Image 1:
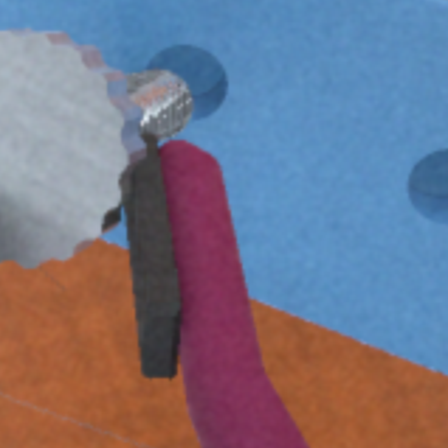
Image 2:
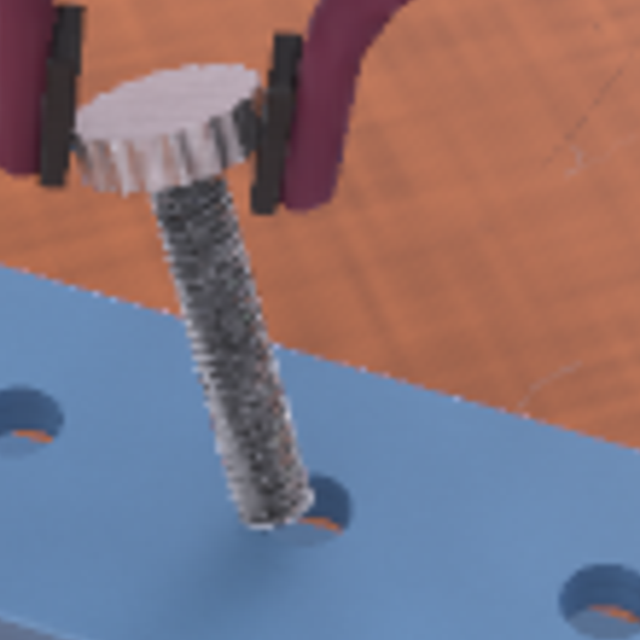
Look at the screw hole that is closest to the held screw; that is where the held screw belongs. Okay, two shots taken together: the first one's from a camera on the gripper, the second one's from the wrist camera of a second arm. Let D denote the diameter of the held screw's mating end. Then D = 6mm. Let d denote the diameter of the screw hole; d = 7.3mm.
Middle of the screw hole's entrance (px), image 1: (185, 83)
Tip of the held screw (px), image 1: (160, 103)
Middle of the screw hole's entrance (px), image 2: (304, 509)
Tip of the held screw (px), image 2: (276, 511)
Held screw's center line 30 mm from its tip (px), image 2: (177, 148)
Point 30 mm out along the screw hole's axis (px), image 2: (298, 222)
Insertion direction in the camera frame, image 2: [-0.02, 0.78, 0.63]
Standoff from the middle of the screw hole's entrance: 1.3 mm
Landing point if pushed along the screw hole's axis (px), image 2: (276, 522)
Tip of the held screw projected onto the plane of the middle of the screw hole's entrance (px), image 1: (161, 96)
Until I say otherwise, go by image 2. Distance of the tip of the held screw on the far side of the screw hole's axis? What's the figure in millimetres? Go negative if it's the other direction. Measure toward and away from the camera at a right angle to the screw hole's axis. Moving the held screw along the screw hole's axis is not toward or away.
-1.2
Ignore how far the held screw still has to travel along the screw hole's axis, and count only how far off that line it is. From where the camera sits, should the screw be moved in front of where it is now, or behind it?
behind
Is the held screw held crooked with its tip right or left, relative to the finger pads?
Right
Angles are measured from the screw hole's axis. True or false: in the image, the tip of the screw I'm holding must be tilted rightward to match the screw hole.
False
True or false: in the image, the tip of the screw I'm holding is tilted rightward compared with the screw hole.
True
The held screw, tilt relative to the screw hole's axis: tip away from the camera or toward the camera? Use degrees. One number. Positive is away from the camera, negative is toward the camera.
-22
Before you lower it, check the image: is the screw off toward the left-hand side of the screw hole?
Yes
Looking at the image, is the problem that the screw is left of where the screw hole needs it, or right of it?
It's left of it.
